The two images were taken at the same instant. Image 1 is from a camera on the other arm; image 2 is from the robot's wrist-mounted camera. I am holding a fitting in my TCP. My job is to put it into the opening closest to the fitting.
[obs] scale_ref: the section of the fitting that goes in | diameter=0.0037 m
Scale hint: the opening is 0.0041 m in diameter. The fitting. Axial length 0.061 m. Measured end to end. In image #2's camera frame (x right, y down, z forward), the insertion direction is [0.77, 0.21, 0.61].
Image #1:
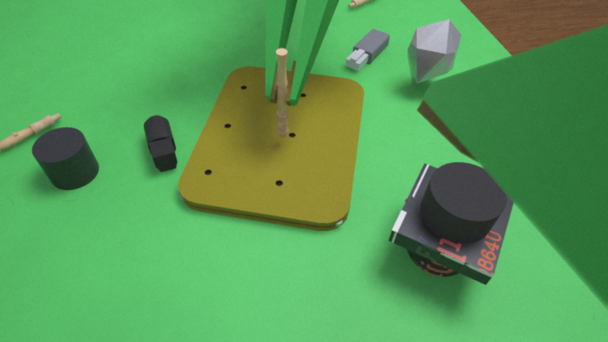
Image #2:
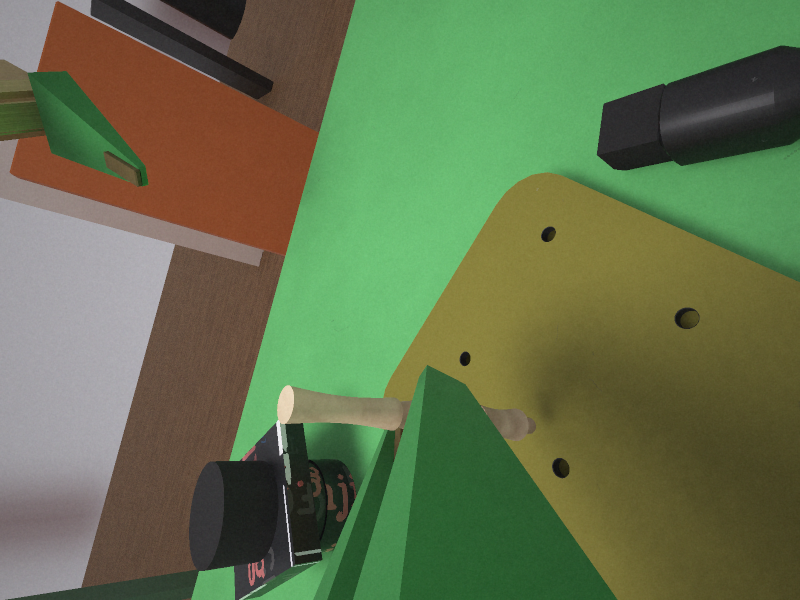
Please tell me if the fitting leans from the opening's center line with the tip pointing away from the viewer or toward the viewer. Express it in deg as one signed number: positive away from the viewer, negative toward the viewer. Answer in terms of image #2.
-2
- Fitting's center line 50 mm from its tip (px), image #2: x=346, y=409
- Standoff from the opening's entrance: 6.8 mm
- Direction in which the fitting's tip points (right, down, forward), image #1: [-0.02, 0.62, 0.78]
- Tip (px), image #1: x=282, y=135

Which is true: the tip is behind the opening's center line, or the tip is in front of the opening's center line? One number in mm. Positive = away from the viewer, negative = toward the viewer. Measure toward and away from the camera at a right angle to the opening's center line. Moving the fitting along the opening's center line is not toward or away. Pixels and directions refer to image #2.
2.8
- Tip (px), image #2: x=529, y=425
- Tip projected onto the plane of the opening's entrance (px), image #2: x=545, y=426

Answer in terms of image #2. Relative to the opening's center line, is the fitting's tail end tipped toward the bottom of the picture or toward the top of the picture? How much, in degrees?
Up, 1°
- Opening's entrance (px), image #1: x=292, y=135
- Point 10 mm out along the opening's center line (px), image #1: x=292, y=123
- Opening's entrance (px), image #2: x=560, y=468
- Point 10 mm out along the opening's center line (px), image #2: x=535, y=469
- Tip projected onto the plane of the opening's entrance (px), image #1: x=282, y=143
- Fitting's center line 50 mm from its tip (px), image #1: x=282, y=69
